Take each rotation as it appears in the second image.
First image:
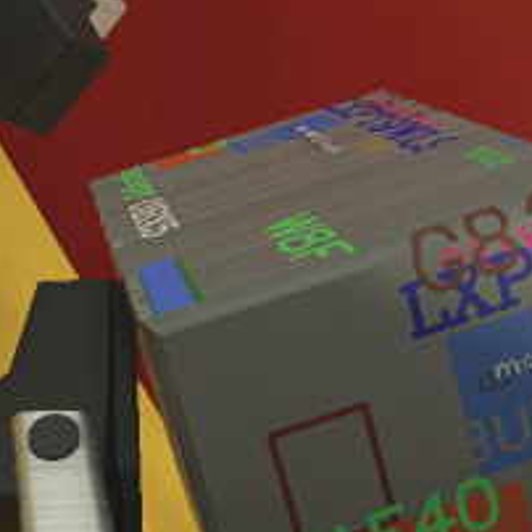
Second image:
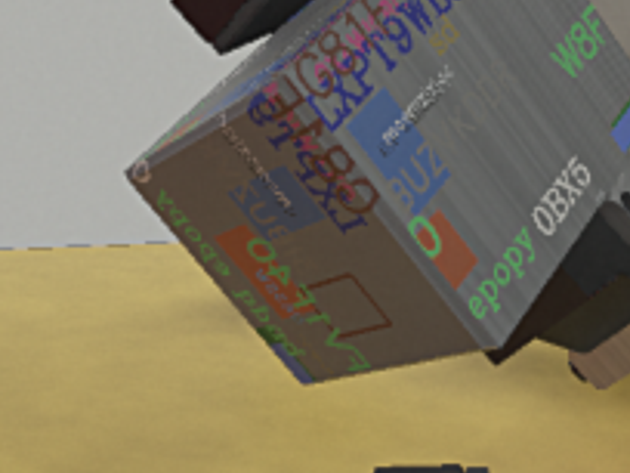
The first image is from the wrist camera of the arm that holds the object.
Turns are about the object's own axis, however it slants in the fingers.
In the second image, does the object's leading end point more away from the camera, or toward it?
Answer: toward
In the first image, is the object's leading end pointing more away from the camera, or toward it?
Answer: away
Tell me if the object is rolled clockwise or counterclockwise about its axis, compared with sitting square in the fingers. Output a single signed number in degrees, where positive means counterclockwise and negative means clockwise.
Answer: -15
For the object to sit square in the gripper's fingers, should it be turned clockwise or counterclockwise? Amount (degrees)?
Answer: 15 deg counterclockwise
